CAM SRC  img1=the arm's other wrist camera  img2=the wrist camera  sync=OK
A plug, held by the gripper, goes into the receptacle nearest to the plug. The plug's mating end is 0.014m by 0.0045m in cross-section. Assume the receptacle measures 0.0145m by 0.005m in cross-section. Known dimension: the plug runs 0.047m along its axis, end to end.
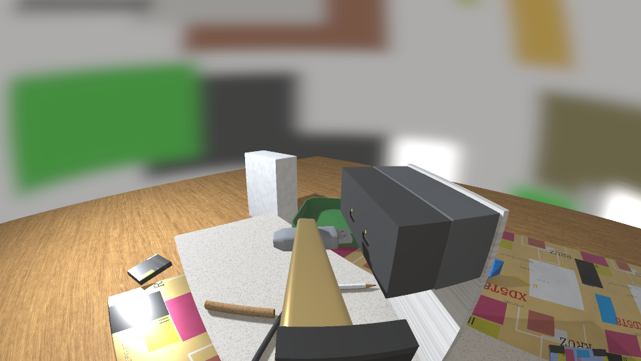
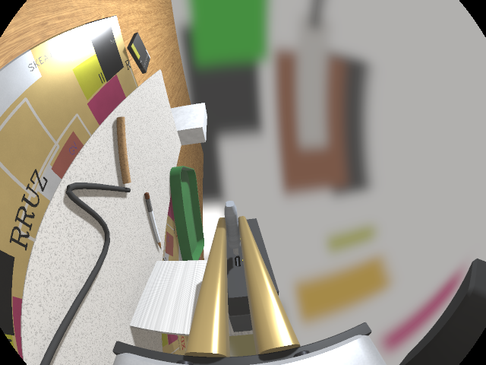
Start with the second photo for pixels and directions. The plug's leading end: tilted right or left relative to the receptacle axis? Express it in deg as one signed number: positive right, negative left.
0
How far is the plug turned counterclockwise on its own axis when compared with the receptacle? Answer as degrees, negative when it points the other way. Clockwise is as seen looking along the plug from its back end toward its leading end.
0
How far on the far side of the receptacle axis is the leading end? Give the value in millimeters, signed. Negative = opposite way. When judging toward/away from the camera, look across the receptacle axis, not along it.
6
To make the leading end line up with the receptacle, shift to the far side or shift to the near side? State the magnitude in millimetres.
near side, 6 mm
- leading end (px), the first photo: (350, 236)
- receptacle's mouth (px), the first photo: (365, 239)
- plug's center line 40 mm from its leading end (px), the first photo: (285, 239)
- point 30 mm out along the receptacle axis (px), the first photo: (316, 242)
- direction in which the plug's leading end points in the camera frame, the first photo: [0.99, -0.02, 0.12]
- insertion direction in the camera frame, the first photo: [0.99, -0.02, 0.12]
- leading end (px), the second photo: (235, 250)
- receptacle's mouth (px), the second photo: (237, 261)
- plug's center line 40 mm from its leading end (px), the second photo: (230, 211)
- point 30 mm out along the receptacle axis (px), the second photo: (233, 234)
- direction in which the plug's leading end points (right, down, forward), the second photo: [0.08, 0.95, 0.30]
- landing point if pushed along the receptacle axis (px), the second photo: (236, 257)
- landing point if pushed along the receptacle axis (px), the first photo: (362, 235)
